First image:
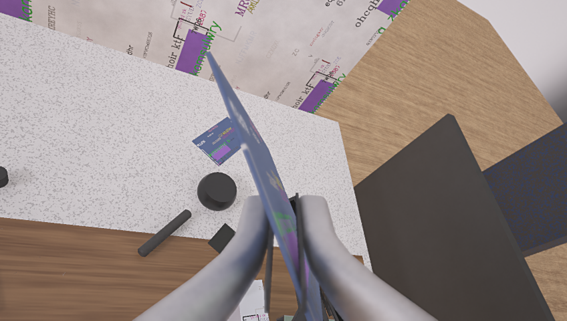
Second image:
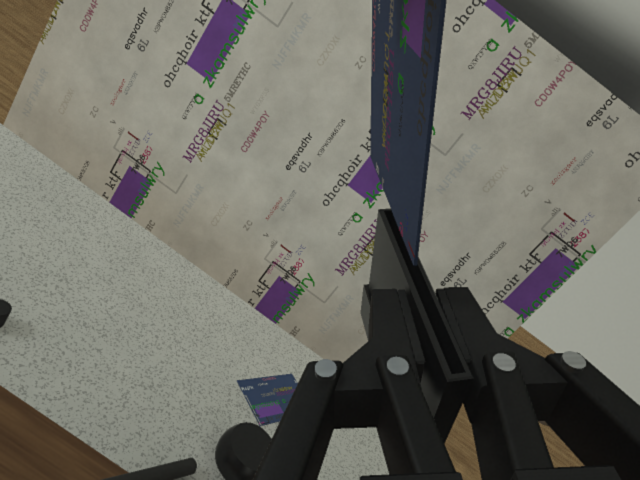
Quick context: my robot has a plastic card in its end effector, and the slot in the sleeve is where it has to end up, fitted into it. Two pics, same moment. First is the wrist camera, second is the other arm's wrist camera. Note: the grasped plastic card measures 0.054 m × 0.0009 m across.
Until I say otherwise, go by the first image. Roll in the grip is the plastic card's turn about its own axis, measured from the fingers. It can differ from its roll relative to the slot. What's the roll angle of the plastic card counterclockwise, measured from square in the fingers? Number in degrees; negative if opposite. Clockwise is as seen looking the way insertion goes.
22

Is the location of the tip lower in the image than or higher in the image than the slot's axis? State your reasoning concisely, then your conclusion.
Tip at (291, 208), slot at (317, 263)
Gap along the axis ≈ 5.6 mm
Pushed straight in, it lands at (291, 209)
Its miss has a component of 53.9 px up in the image
Scale that way ≈ 2.43 px/mm
Offset = 53.9 / 2.43 = 22.2 mm
=> higher

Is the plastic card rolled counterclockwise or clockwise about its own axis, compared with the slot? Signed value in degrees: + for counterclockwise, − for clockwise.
-2

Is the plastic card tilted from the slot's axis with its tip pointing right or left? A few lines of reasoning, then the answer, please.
Tip at (291, 208)
50 mm back along its center line: (280, 202)
If it were straight, that would be at (294, 202)
The difference has a component of 14.2 px left
At about 3.73 px/mm, that's 14.2 / 3.73 = 3.8 mm
Its back end leans asin(3.8 / 50) = 4° that way, so its tip points right
=> right
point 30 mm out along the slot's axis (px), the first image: (326, 274)
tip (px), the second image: (389, 202)
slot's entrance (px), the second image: (417, 276)
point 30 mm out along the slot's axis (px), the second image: (439, 179)
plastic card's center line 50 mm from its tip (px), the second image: (398, 17)
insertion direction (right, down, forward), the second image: [-0.02, 0.76, 0.65]
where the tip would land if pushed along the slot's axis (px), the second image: (387, 217)
